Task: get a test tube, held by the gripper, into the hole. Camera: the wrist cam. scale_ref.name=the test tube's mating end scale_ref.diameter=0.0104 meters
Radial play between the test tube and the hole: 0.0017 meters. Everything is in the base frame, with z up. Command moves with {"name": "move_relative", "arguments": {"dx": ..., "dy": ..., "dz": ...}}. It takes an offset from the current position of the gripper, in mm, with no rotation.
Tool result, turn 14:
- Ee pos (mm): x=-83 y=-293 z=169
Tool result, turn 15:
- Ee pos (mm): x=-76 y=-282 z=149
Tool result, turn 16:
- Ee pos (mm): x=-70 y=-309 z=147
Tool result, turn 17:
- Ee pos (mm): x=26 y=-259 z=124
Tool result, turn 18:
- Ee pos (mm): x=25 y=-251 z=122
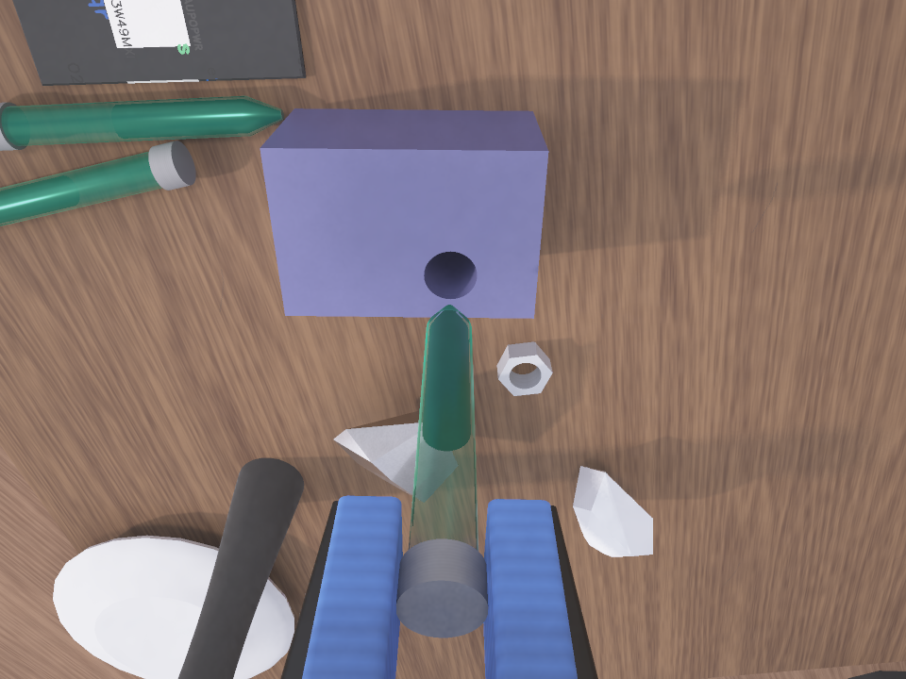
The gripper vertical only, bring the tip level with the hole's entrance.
{"name": "move_relative", "arguments": {"dx": 0, "dy": 0, "dz": -15}}
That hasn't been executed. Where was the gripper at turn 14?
x=-83 y=-293 z=169
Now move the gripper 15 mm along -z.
{"name": "move_relative", "arguments": {"dx": 0, "dy": 0, "dz": -15}}
